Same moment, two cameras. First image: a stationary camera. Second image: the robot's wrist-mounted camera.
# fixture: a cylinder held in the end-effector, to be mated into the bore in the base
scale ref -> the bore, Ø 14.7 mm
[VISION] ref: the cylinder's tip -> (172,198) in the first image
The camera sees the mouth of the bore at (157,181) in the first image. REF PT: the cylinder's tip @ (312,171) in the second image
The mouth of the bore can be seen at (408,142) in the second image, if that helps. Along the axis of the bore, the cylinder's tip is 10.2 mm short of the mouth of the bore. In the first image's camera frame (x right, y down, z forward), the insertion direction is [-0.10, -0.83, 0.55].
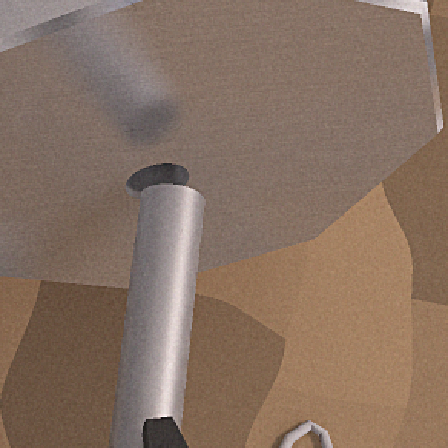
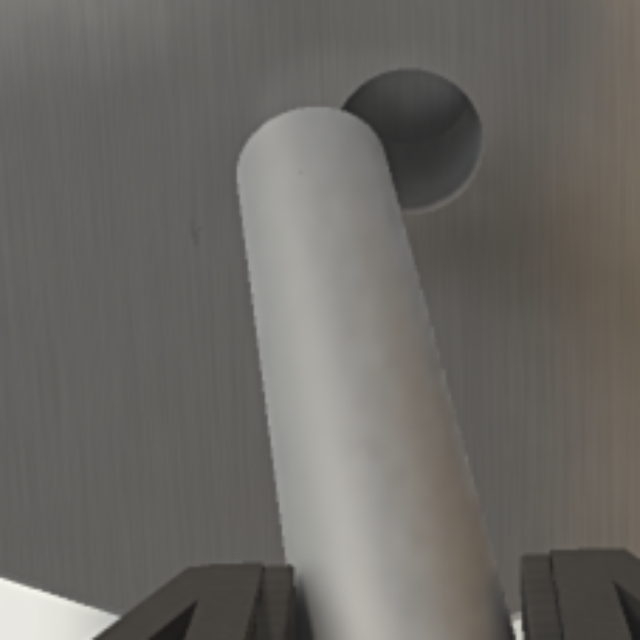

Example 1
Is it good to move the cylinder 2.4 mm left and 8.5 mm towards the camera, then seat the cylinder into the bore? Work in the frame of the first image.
Not yet. That move goes the wrong way. Tilt the cylinder's rear end 18.6 degrees right and 3.6 degrees towards the camera, pivoting on its leading end. Shift the cylinder 2.4 mm left and 8.5 mm away from the camera. Then slide it straight in.
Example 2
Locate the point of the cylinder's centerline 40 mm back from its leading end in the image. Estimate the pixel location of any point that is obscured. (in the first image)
(151,375)
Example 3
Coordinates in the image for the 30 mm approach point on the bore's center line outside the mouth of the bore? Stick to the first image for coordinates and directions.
(186,298)
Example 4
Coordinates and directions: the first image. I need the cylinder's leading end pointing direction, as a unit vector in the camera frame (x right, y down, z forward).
[0.19, -0.89, 0.40]
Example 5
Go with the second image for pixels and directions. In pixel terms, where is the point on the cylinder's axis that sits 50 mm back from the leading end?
(389,562)
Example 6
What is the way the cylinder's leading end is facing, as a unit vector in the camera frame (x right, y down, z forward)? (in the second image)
[-0.19, -0.47, 0.86]
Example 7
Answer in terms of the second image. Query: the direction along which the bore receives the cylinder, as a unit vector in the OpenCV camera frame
[-0.04, -0.20, 0.98]
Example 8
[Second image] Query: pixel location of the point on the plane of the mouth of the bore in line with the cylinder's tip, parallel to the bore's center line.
(317,144)
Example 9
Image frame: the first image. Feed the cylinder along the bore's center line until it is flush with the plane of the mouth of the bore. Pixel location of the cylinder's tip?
(162,159)
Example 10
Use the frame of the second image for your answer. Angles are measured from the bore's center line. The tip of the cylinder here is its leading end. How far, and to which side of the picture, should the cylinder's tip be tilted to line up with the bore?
8.5° to the right
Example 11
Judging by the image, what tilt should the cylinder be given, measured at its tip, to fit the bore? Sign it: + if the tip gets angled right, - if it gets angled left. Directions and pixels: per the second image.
8.5°
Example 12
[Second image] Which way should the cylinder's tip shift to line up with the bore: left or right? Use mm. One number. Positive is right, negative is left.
8.8
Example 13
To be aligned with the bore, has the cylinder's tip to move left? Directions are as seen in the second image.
no
